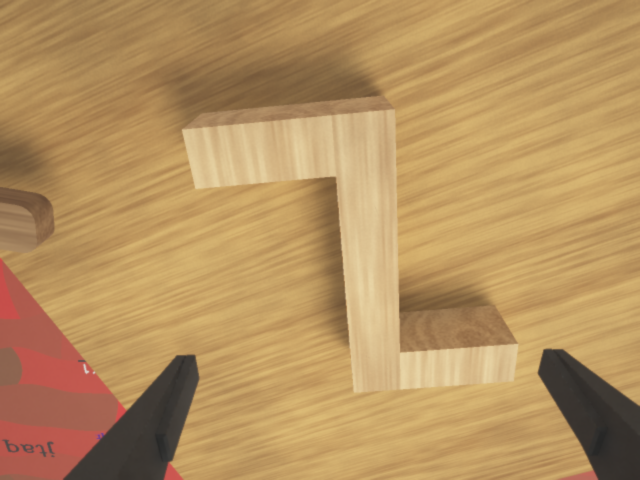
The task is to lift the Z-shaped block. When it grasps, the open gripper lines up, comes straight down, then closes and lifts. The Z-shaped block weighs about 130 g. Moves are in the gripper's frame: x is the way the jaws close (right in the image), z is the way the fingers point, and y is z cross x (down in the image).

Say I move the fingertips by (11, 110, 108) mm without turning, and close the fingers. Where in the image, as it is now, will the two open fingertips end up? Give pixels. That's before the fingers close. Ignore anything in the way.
(292, 384) and (435, 382)

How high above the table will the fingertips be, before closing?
23 mm

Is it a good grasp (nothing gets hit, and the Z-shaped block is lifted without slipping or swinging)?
No.
